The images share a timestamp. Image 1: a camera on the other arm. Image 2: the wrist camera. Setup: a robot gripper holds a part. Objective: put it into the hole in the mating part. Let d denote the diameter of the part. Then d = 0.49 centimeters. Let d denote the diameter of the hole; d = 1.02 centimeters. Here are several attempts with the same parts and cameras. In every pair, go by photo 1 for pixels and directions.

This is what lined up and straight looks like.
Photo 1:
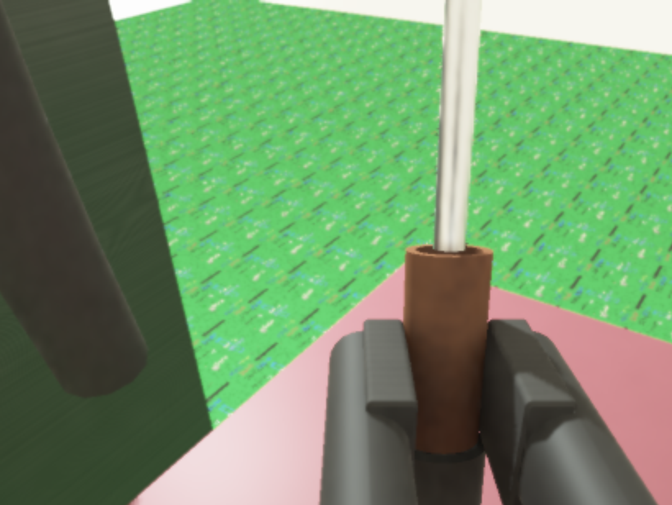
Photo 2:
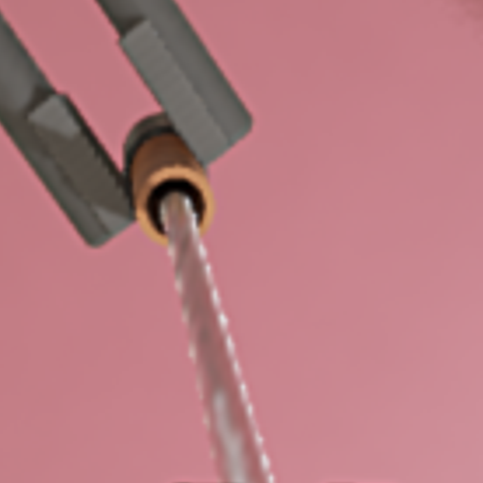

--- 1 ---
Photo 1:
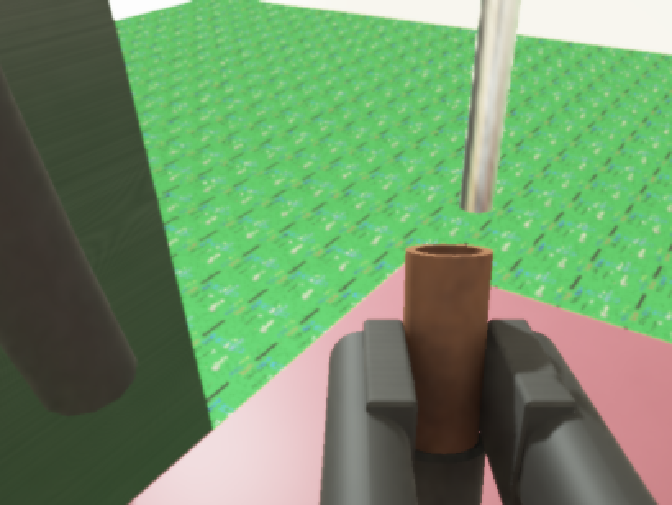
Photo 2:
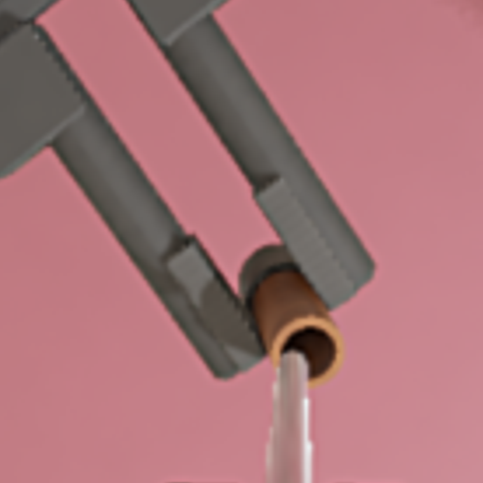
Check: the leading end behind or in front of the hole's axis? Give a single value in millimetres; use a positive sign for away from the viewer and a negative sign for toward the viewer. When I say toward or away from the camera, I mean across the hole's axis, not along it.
-1.6
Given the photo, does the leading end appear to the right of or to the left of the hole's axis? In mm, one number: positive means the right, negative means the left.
3.5
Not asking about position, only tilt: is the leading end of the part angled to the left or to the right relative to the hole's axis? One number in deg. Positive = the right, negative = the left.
-2
